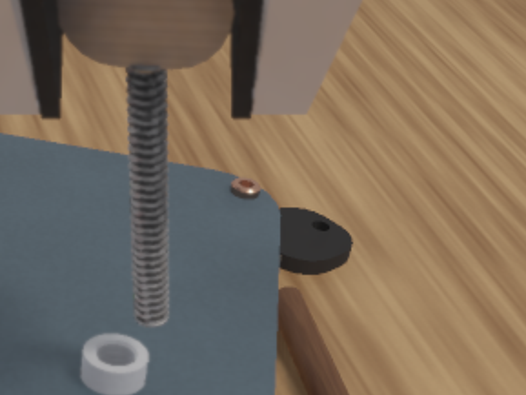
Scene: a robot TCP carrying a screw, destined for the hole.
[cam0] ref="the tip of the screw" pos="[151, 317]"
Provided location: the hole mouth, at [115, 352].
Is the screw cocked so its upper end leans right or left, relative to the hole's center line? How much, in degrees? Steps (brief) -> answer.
Tip at [151, 317]
30 mm back along its center line: [146, 65]
If it were straight, that would be at [191, 51]
The difference has a component of 42.7 px left
At about 10.78 px/mm, that's 42.7 / 10.78 = 4.0 mm
Its upper end leans asin(4.0 / 30) = 8° that way, so its tip points right
Answer: left, 8°
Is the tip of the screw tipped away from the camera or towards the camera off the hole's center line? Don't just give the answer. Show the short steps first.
If it were straight, the screw would be seen about 56° from end-on
It's seen about 49° from end-on
Its upper end leans 56 - 49 = 7° towards the camera, so its tip points away from the camera
Answer: away
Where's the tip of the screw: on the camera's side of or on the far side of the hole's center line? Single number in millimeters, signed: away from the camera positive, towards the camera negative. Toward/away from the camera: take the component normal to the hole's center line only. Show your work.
Tip at [151, 317], hole at [115, 352]
Gap along the axis ≈ 5.3 mm
Pushed straight in, it lands at [145, 355]
Its miss has a component of 1.5 px away from the camera
Scale that way ≈ 5.11 px/mm
Offset = 1.5 / 5.11 = 0.3 mm
Answer: 0.3
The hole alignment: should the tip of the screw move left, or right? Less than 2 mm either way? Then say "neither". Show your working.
Tip at [151, 317], hole at [115, 352]
Gap along the axis ≈ 5.3 mm
Pushed straight in, it lands at [145, 355]
Its miss has a component of 29.7 px right
Scale that way ≈ 8.76 px/mm
Offset = 29.7 / 8.76 = 3.4 mm
Answer: left
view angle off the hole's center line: 55°
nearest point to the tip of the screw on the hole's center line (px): [121, 314]
